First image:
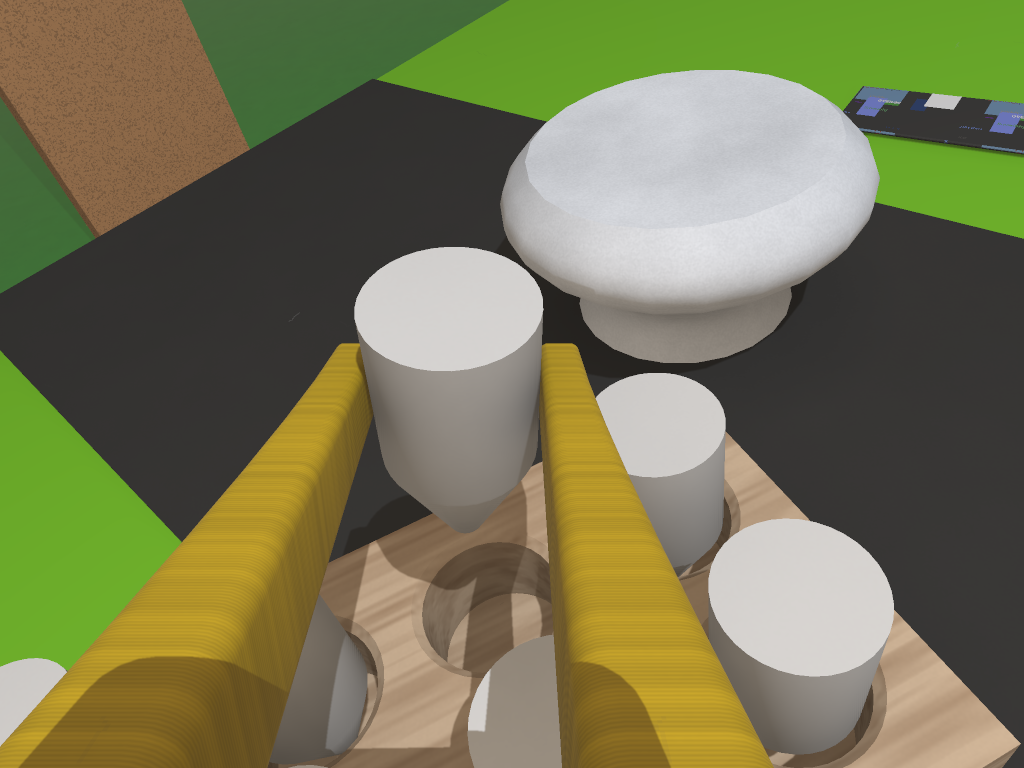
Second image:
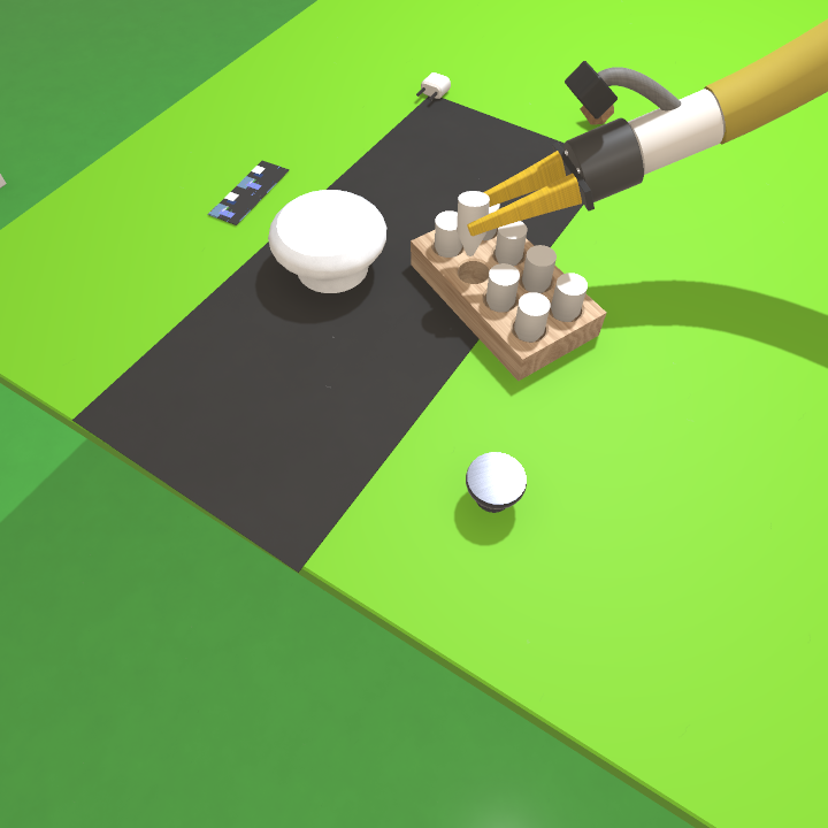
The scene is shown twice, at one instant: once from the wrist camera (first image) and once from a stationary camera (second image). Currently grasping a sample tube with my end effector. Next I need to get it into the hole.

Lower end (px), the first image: (465, 518)
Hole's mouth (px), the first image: (489, 598)
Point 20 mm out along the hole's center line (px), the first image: (470, 550)
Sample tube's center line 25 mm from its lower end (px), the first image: (459, 442)
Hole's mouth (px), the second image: (473, 270)
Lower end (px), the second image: (470, 254)
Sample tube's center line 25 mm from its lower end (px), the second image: (471, 231)
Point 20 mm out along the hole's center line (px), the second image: (475, 256)
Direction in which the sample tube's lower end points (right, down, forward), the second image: [0.00, 0.69, 0.72]
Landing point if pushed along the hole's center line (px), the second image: (468, 271)
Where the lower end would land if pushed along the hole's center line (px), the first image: (488, 577)
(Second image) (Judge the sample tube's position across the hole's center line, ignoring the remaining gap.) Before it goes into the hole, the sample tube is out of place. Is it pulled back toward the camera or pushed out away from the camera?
Pulled back
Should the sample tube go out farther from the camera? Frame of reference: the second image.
Yes
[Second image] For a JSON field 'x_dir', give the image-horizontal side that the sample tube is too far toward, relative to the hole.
left
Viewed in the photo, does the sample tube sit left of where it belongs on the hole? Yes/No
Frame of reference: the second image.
Yes
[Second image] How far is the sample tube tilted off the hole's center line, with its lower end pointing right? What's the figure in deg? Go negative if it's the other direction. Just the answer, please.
1
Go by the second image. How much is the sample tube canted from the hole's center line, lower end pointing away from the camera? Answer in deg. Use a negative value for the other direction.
-11
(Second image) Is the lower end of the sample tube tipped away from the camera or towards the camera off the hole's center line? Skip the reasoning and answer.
Towards
